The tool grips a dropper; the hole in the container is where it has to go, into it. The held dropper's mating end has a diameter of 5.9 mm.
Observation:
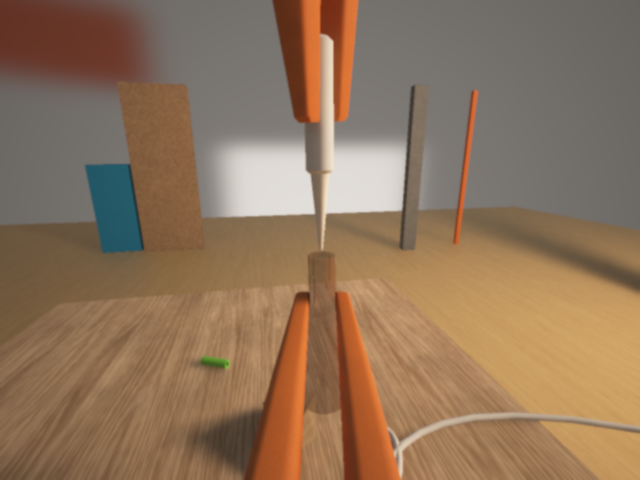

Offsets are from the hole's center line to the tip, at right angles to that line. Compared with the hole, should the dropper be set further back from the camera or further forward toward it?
Further back
